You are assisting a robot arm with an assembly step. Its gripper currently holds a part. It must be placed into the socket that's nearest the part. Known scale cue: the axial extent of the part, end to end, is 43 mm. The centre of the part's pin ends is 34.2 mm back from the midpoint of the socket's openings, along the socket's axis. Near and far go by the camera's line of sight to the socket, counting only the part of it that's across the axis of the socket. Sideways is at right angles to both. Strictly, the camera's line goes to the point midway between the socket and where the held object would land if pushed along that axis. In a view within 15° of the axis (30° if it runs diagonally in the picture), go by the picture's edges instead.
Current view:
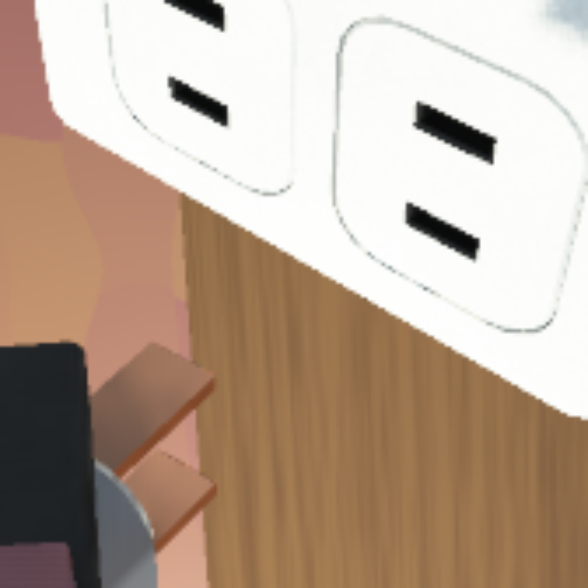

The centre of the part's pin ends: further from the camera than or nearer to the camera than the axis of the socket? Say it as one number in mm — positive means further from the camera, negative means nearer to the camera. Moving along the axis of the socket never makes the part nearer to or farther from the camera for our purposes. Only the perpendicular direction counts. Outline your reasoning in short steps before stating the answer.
Tip at (187, 417), socket at (447, 183)
Gap along the axis ≈ 34.2 mm
Pushed straight in, it lands at (436, 174)
Its miss has a component of 0.6 px further from the camera
Scale that way ≈ 7.02 px/mm
Offset = 0.6 / 7.02 = 0.1 mm
Final answer: 0.1

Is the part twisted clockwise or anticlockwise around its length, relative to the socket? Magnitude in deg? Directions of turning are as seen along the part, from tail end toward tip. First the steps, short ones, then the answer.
Across its tip, its midline runs from (157, 401) to (218, 435)
Matched to the socket, that would run from (157, 399) to (218, 436)
So it's rolled about 4° anticlockwise
Final answer: anticlockwise, 4°

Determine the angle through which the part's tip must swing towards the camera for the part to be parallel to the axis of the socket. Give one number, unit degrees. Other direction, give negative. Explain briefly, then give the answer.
Tip at (187, 417)
10 mm back along its center line: (108, 492)
If it were straight, that would be at (104, 498)
The difference has a component of 6.1 px nearer to the camera
At about 4.27 px/mm, that's 6.1 / 4.27 = 1.4 mm
Its tail end leans asin(1.4 / 10) = 8° that way, so its tip points further from the camera
Final answer: 8

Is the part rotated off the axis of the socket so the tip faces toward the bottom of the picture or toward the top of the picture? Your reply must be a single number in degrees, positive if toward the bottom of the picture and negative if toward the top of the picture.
1

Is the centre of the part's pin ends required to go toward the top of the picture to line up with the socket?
no

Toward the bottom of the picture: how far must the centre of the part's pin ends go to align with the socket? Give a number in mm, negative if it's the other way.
1.2
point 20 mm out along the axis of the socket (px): (307, 321)
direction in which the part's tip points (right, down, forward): [0.67, -0.56, 0.48]
